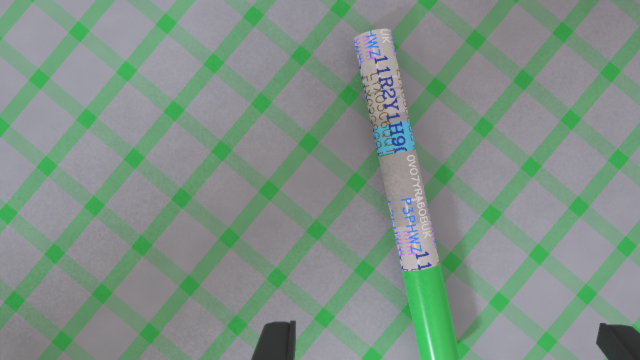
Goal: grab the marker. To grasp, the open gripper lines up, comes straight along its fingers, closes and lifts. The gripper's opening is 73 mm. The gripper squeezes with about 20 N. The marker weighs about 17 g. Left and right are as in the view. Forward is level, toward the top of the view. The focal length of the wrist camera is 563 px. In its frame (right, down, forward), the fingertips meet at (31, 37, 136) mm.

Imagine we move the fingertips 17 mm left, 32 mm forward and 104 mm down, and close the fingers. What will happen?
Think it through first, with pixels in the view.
Open fingertips: (266, 191) and (437, 192)
Their height above the table: 6 mm
Way in: clear.
The fingers overlap it by 12 mm from their tips.
Width at the pads: 16 mm
Once gripped, the pads press on it about 5° from head-on.
Weight: about 17 g
Center of mass: (406, 197)
The pads can hold that.
Answer: It's held firmly, and lifts cleanly.
